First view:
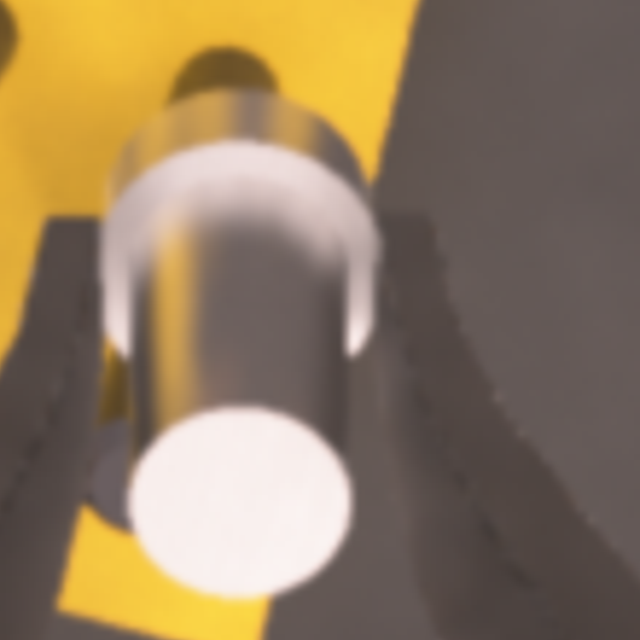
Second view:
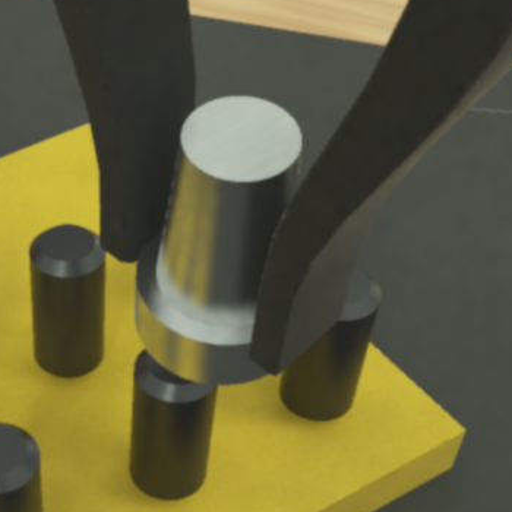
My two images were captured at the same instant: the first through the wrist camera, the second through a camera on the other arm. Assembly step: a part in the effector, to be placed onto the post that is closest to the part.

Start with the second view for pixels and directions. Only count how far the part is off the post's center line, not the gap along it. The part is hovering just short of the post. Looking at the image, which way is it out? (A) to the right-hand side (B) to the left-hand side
A
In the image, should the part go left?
Yes
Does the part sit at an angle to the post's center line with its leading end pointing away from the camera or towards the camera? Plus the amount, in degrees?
7.5° away
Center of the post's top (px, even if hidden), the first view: (203, 197)
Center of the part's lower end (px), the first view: (237, 211)
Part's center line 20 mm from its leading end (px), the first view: (238, 341)
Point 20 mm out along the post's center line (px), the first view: (181, 291)
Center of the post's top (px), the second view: (177, 361)
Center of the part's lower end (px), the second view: (218, 316)
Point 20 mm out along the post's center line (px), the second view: (185, 271)
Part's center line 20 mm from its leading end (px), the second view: (229, 231)
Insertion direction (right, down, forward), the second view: [0.04, 0.66, 0.75]
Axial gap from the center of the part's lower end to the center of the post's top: 11.0 mm
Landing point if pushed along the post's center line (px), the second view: (212, 364)
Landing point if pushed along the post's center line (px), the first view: (245, 165)
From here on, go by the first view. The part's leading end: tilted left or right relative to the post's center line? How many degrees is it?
5.5° left
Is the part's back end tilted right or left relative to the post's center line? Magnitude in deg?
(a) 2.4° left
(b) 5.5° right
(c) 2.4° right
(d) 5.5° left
b
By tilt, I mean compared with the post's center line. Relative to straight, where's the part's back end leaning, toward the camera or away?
It's leaning away from the camera.
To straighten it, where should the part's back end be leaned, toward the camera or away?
It should be leaned toward the camera.
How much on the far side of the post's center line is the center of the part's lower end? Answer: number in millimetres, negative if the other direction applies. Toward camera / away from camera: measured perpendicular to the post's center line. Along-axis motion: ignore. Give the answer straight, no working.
-4.4
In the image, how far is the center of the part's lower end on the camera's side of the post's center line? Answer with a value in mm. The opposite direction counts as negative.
4.4
